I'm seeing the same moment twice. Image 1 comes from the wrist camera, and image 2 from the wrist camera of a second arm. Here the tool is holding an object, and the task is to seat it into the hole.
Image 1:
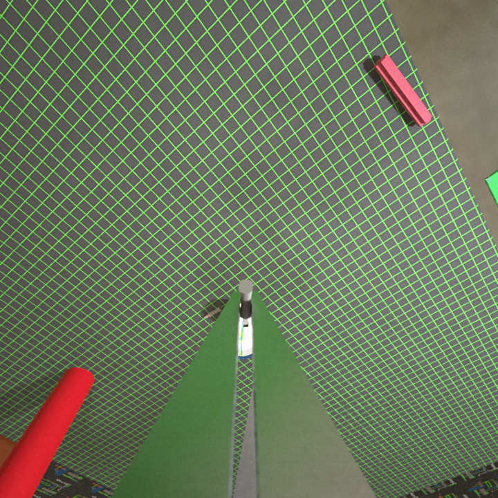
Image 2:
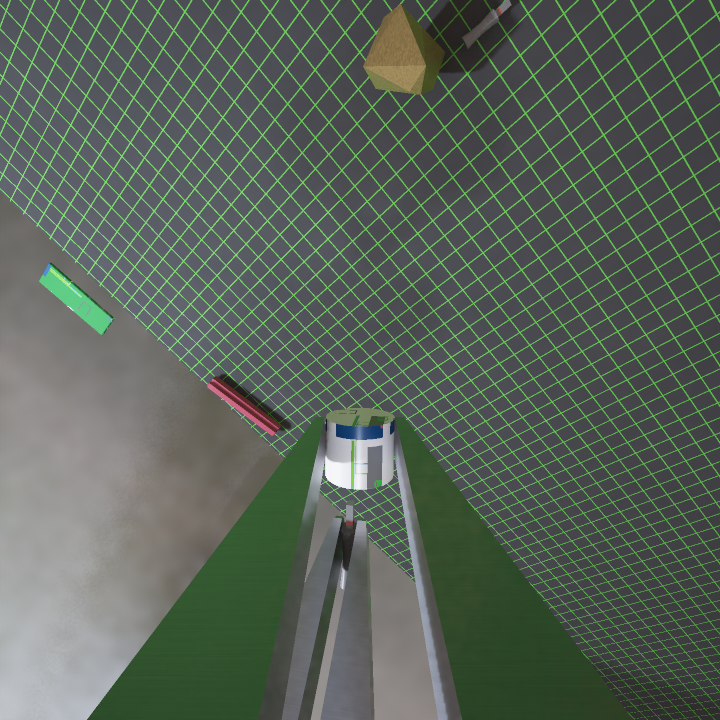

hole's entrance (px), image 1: [245, 323]
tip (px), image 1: [245, 321]
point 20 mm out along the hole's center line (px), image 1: [246, 305]
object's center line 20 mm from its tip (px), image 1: [245, 302]
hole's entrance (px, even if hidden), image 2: [352, 475]
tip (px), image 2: [350, 502]
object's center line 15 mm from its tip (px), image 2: [349, 539]
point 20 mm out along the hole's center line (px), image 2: [351, 523]
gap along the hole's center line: 9.4 mm
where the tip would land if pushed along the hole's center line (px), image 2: [350, 480]
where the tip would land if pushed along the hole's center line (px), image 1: [245, 329]
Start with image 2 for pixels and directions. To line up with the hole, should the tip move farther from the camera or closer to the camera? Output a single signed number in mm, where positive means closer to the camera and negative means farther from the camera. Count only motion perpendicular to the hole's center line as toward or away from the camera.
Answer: -3.9
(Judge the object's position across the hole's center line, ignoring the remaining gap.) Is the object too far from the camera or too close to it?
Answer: Too close to the camera, by 3.9 mm.
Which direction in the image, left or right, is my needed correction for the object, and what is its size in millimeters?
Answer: Right, 0.6 mm
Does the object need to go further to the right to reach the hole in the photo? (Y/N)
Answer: Y
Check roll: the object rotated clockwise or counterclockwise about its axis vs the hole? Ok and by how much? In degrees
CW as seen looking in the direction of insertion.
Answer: Hard to tell from this view: probably between 31° clockwise and 6° counterclockwise. I'd look again from closer, or from another side.
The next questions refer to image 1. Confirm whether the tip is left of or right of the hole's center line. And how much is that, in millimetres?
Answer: 0.2 mm left
